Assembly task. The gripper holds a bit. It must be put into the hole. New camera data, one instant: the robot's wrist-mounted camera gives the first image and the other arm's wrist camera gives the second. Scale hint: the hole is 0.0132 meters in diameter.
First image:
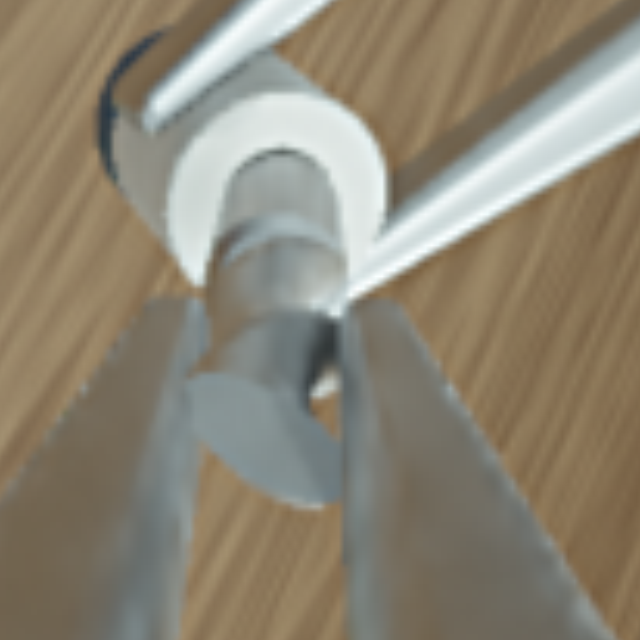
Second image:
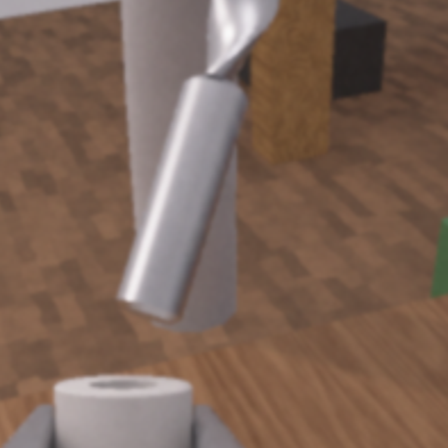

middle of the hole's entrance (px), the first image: (278, 203)
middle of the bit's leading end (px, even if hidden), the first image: (280, 214)
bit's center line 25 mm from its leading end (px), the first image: (278, 251)
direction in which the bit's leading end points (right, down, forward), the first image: [0.00, -0.14, 0.99]
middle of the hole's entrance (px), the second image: (123, 384)
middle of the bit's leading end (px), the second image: (147, 316)
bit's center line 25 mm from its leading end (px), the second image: (186, 190)
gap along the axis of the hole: 13 mm
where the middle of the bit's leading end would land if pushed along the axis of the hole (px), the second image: (147, 383)
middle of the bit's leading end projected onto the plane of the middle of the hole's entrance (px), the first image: (247, 180)
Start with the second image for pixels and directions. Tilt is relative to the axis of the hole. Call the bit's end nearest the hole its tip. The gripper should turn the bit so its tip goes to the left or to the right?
So the tip goes to the right.
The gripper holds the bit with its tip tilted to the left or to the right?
The tip is tilted to the left.
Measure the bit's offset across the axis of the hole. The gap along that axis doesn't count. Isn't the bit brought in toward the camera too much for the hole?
No
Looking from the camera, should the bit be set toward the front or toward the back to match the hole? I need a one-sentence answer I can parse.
It should be set toward the front.
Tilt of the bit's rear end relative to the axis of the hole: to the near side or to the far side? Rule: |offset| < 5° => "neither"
far side
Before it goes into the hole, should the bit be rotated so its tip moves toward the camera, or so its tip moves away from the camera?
It should be rotated so its tip moves away from the camera.
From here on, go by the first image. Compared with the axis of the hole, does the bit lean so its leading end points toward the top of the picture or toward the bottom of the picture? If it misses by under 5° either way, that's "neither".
down
